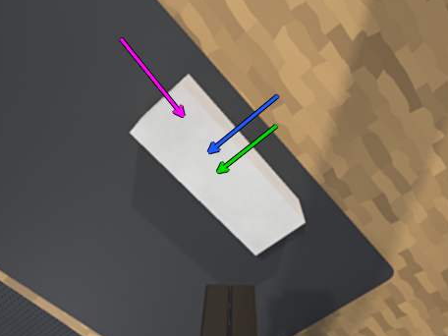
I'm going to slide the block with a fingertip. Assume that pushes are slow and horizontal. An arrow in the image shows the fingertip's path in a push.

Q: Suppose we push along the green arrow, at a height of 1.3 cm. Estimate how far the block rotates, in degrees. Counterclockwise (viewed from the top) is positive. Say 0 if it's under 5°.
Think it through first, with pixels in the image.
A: The push goes from [275, 126] to [218, 171].
In the image, it goes mostly left.
The center of mass is at [224, 170].
The push's line passes through the center of mass.
Pushing left, through the center of mass, slides it with almost no turn.
Answer: 0
